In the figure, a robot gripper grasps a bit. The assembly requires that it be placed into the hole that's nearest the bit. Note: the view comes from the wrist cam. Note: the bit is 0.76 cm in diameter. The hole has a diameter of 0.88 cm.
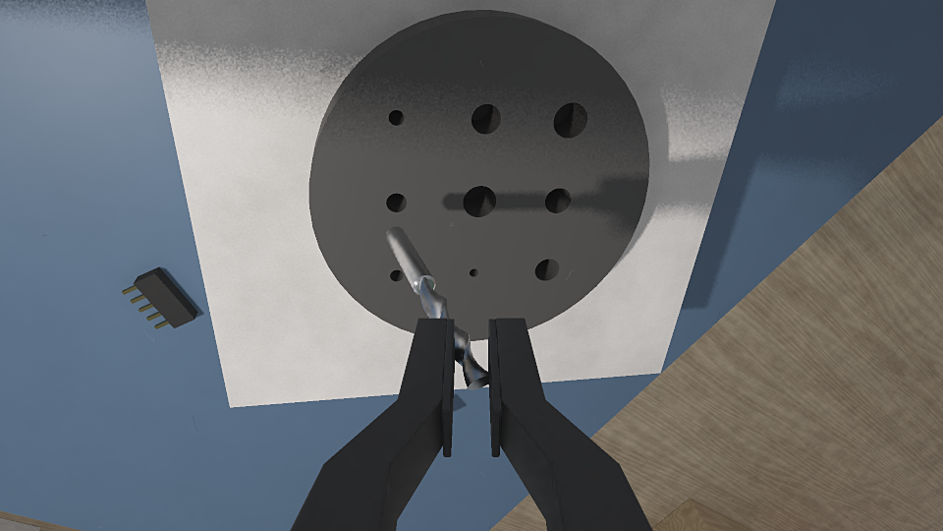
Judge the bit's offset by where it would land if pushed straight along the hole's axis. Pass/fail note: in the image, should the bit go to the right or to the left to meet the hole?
To the right
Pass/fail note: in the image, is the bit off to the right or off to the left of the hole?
Off to the left
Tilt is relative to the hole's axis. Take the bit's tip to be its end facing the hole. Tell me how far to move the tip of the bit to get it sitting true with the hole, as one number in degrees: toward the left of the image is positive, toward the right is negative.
-11°
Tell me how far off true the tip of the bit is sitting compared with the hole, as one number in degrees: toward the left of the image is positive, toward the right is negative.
11°
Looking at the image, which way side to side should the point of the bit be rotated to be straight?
Right
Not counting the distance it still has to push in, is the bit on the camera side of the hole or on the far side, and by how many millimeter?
On the camera side, 1.2 mm.
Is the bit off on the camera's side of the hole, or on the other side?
the camera's side
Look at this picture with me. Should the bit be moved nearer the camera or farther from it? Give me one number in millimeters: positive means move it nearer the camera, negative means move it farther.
-1.2 mm
